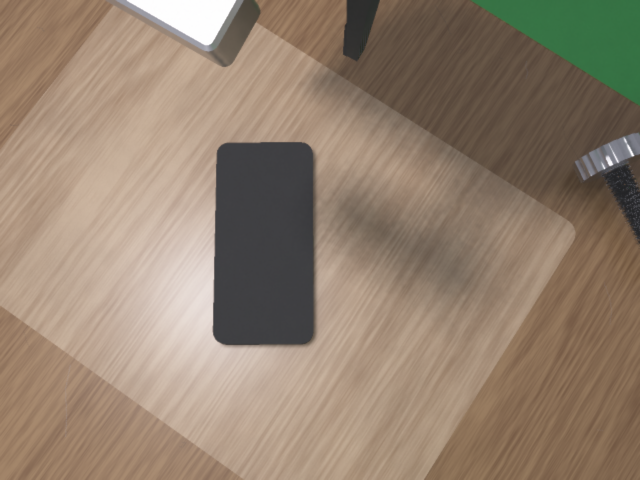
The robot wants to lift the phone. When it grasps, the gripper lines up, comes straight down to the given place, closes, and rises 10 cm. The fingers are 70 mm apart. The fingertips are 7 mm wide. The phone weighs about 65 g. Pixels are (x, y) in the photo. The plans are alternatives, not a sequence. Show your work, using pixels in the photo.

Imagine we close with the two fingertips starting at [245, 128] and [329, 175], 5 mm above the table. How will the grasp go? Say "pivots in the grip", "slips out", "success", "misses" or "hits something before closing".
Way in: clear.
The fingers overlap it by 4 mm from their tips.
They meet a corner or a slope.
That's too steep for friction to hold.
Answer: slips out

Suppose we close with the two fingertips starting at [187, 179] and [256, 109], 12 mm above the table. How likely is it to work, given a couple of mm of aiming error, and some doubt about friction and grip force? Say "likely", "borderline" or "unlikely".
Way in: clear.
Between the pads: nothing. They close 3 mm short of it.
Answer: unlikely
